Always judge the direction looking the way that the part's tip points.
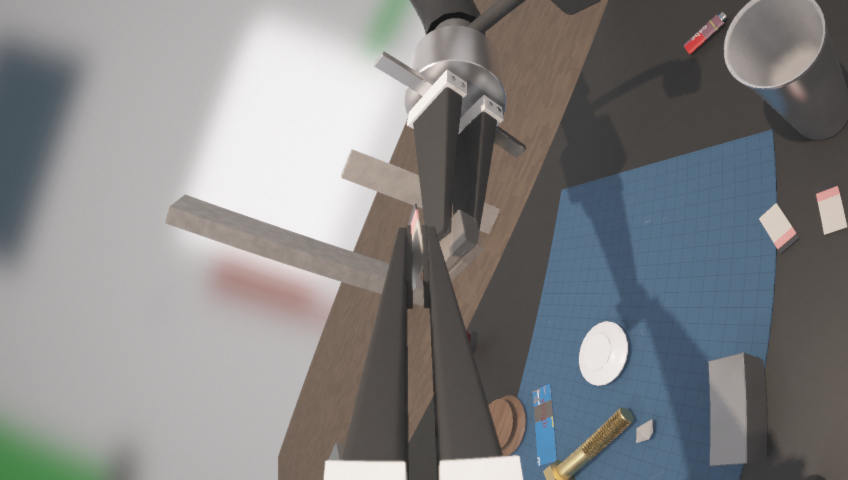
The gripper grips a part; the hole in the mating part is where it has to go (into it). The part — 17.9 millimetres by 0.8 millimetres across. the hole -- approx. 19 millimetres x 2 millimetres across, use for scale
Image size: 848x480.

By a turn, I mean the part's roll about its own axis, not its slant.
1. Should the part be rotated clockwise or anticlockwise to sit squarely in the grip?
Anticlockwise
